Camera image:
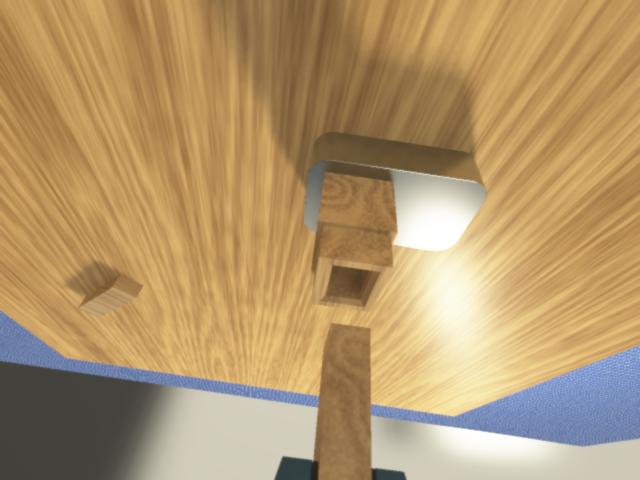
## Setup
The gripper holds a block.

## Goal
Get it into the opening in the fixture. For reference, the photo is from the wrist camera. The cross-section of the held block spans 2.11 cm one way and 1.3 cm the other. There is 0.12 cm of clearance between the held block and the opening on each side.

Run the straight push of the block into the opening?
Yes. It's lined up and straight, so push it straight in.
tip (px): (345, 338)
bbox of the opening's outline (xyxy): [324, 268, 373, 304]
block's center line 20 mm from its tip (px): (342, 400)
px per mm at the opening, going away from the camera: 1.3
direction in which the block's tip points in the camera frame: [0.09, -0.76, 0.64]
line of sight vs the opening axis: 58°
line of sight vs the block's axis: 67°
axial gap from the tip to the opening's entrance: 2.07 cm
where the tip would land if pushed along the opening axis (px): (347, 287)
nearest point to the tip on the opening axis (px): (345, 338)
